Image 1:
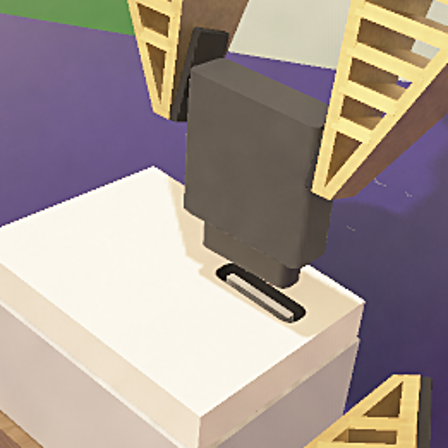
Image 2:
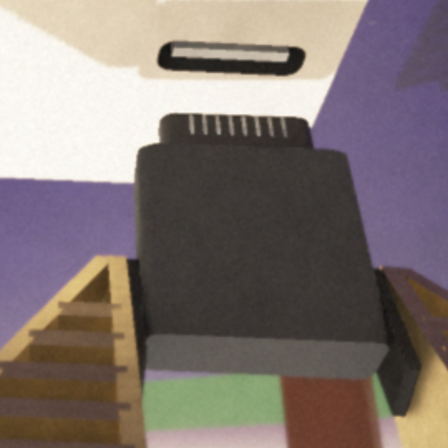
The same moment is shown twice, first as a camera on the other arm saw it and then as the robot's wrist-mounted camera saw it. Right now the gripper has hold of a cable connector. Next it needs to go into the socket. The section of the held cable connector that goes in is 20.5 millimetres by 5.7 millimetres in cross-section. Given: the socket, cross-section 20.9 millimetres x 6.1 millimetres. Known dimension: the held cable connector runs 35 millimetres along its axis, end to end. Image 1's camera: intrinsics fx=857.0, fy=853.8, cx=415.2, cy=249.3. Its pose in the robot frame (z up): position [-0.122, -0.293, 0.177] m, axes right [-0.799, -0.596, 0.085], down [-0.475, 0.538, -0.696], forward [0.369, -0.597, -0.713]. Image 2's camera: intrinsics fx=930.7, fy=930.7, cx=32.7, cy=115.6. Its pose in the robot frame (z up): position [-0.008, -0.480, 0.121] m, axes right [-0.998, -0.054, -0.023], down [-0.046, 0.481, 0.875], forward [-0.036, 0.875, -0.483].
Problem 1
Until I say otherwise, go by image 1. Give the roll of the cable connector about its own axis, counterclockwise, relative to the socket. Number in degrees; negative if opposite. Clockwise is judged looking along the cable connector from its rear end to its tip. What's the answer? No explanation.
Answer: 3.3
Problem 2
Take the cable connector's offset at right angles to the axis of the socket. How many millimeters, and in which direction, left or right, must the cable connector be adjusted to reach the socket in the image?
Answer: 3 mm, right
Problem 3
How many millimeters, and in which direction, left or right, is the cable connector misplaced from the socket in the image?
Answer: 3 mm, left
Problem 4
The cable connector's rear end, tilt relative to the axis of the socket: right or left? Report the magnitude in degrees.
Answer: left, 0.9 deg
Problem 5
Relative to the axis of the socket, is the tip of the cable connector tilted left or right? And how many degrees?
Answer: right, 0.9 deg
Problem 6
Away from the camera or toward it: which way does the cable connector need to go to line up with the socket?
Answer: away
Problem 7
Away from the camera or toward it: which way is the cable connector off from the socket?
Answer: toward
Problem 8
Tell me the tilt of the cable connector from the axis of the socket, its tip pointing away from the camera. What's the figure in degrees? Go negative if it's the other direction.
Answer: -2.2
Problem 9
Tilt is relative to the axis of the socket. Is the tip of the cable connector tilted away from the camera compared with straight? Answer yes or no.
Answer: no
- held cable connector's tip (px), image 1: (250, 261)
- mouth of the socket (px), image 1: (260, 292)
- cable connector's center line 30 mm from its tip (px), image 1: (264, 116)
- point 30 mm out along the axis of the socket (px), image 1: (276, 161)
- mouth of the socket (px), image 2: (231, 58)
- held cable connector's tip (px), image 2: (232, 127)
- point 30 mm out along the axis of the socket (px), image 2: (262, 238)
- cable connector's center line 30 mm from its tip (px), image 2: (257, 320)
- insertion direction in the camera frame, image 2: [0.01, -0.76, 0.65]
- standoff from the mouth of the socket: 9 mm
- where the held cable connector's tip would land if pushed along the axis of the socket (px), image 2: (224, 76)
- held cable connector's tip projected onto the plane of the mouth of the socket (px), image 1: (245, 299)
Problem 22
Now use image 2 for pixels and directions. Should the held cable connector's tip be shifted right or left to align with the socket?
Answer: right
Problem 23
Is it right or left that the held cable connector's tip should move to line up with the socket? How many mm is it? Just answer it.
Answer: right, 1 mm
